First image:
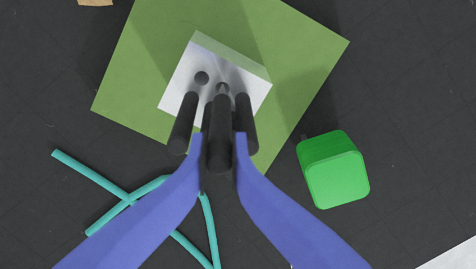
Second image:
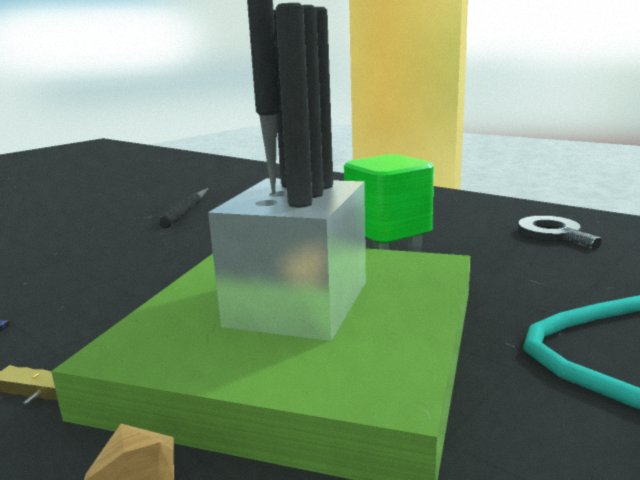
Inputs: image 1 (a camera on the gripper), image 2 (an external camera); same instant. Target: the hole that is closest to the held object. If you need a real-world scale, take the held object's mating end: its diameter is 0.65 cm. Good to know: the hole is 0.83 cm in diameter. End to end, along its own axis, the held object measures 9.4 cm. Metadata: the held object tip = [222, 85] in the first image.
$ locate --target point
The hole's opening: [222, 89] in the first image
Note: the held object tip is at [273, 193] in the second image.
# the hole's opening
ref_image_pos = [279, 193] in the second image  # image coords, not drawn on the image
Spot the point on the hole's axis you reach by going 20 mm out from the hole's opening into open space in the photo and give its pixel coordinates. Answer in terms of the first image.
[221, 100]

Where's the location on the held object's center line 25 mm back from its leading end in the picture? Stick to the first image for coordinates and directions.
[222, 98]

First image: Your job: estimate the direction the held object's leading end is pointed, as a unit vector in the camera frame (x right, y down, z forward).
[-0.03, -0.39, 0.92]

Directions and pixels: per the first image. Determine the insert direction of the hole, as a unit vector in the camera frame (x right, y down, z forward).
[-0.03, -0.39, 0.92]

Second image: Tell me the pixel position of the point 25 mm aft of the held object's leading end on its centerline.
[268, 126]

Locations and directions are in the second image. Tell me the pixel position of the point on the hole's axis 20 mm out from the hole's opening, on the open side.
[276, 140]

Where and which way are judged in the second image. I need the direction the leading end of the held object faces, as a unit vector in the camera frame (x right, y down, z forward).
[0.04, 0.94, 0.34]

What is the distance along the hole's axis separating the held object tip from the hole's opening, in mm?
0

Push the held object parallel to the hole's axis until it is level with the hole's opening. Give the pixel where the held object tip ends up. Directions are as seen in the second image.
[273, 194]

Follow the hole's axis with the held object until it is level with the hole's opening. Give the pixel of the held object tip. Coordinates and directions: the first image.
[222, 85]

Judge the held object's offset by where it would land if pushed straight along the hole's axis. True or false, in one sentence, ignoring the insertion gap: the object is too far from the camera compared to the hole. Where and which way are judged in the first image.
False, it is not too far from the camera.

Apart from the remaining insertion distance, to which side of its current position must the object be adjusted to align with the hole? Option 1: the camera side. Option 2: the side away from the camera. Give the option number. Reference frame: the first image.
2

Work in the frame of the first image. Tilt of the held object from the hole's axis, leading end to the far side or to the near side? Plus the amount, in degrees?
0°

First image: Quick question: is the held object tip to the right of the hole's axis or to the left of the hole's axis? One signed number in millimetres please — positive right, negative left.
0
